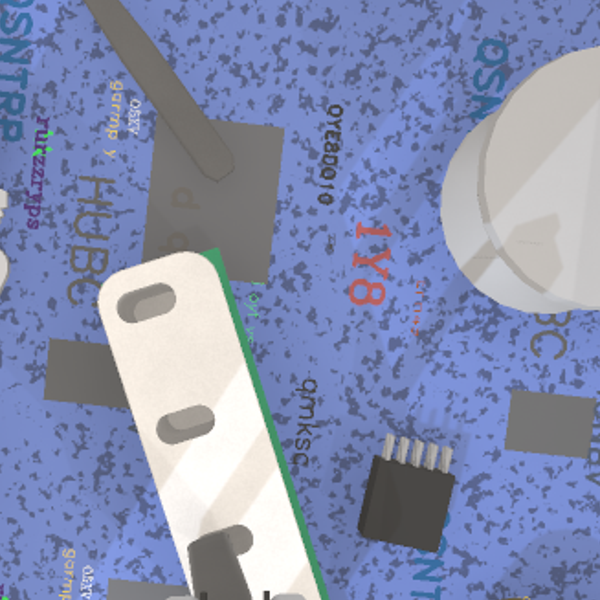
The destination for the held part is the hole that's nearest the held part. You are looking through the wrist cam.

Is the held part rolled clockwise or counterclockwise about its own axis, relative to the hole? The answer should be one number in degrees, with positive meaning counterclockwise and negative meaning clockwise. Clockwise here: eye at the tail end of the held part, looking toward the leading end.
-1
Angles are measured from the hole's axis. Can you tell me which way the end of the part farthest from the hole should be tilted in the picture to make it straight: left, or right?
Left
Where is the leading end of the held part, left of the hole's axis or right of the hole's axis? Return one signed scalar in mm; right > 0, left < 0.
-4.8
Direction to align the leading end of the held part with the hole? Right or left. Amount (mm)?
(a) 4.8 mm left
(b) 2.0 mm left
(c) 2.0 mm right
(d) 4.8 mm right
d
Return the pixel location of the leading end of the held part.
(207, 540)
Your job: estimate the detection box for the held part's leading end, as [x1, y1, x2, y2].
[195, 533, 220, 547]
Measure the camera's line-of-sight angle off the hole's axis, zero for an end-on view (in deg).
16 degrees
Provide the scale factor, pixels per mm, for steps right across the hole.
3.4
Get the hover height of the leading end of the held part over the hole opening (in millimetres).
0.6 mm
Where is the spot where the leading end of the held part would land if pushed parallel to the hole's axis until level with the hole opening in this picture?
(207, 539)
